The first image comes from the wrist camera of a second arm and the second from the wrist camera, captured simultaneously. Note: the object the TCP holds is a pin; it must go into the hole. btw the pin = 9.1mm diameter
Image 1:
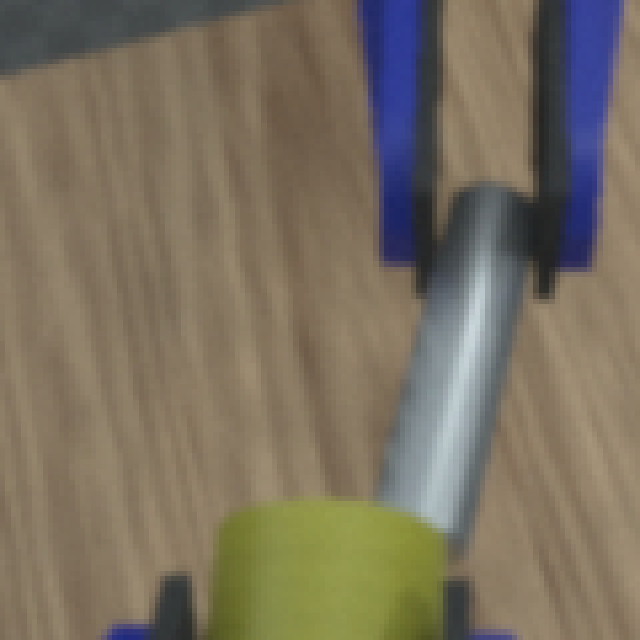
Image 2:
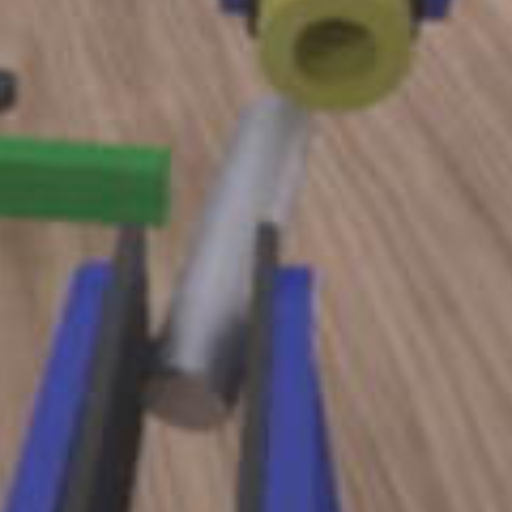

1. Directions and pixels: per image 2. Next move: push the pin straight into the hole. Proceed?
No. Swing the pin's tail end 11° right and 3° toward the camera, pivoting on its tip. Move the pin 6.3 mm right and 8.6 mm toward the camera. Then guide it straight in.
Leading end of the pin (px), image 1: (414, 548)
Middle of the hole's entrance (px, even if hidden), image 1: (331, 538)
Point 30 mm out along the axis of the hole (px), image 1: (355, 208)
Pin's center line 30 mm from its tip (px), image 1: (485, 253)
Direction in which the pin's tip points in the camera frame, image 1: [-0.20, 0.79, -0.57]
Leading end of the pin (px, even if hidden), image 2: (277, 122)
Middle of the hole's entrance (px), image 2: (334, 53)
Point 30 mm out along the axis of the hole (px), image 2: (335, 262)
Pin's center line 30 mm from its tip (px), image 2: (202, 349)
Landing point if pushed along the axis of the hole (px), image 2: (278, 110)
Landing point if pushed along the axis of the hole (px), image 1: (413, 573)

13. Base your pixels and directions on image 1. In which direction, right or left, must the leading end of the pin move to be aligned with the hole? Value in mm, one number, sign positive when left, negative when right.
6.7

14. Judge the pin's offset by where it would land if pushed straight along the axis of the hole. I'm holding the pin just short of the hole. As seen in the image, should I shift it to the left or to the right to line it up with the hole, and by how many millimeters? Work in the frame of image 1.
To the left, 6.7 mm
